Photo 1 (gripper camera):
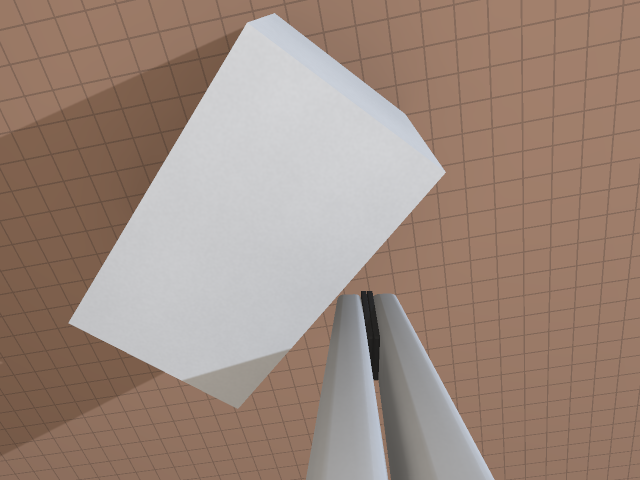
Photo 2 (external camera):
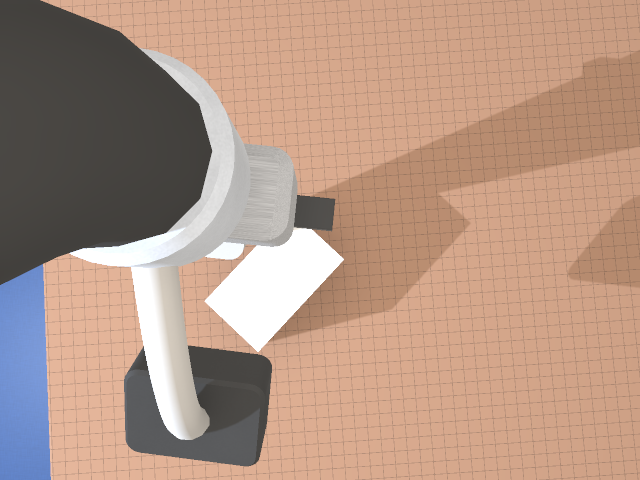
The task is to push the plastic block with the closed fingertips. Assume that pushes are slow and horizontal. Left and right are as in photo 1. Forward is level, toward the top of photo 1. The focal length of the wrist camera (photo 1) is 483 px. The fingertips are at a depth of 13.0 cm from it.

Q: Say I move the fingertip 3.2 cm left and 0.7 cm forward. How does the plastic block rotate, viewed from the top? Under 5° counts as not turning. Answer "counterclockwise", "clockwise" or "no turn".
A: clockwise

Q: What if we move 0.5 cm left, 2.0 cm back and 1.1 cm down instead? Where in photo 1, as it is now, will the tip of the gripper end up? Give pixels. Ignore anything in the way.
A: [344, 343]

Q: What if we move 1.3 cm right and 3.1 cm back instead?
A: [404, 397]

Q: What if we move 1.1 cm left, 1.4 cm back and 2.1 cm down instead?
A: [326, 308]

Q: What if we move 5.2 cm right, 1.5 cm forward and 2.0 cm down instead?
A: [540, 228]

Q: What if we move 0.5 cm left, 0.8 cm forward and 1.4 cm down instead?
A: [344, 259]
